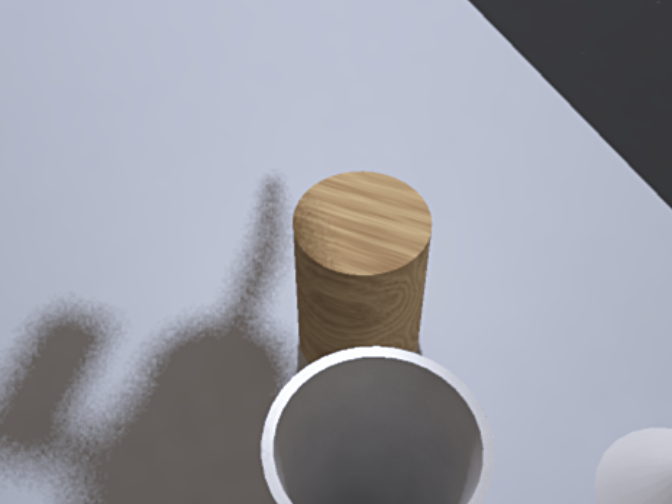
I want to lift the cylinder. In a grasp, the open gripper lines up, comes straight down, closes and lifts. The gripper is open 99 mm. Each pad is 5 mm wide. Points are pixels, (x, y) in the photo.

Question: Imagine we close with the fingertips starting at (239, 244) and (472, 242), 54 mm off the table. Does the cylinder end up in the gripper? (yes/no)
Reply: yes
